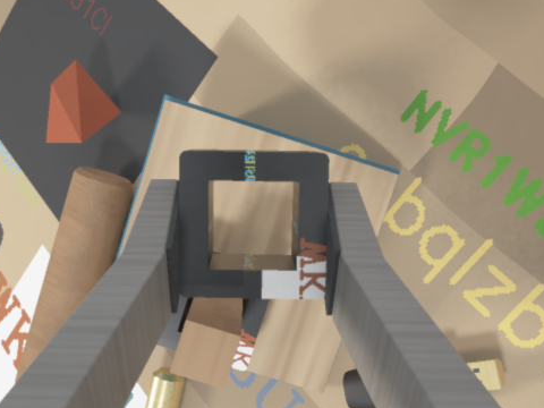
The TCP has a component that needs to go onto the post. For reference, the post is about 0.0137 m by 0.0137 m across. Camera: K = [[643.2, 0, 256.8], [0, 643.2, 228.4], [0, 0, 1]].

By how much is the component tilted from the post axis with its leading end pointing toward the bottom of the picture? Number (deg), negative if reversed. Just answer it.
0
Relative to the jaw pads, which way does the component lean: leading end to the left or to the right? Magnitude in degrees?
0°
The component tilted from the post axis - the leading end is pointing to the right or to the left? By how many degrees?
0°
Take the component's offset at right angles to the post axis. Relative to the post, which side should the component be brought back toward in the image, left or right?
Left
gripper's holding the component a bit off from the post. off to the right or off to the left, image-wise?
to the right
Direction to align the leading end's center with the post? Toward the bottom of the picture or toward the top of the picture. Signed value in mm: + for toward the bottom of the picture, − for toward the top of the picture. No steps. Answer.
34
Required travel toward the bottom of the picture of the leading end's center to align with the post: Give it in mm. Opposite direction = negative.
34
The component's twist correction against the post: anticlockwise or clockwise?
The twist correction is clockwise.
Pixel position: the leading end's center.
[252, 215]
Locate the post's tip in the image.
[205, 354]
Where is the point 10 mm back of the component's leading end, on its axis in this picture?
[253, 221]
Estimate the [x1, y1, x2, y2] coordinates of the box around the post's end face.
[169, 319, 241, 388]
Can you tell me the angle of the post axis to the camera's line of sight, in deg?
19
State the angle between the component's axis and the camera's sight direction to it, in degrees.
7
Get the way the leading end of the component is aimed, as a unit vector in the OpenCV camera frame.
[-0.01, -0.14, 0.99]
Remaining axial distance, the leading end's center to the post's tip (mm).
6 mm
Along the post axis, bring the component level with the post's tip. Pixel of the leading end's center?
[252, 212]
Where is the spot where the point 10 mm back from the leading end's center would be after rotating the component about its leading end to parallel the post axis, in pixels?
[253, 221]
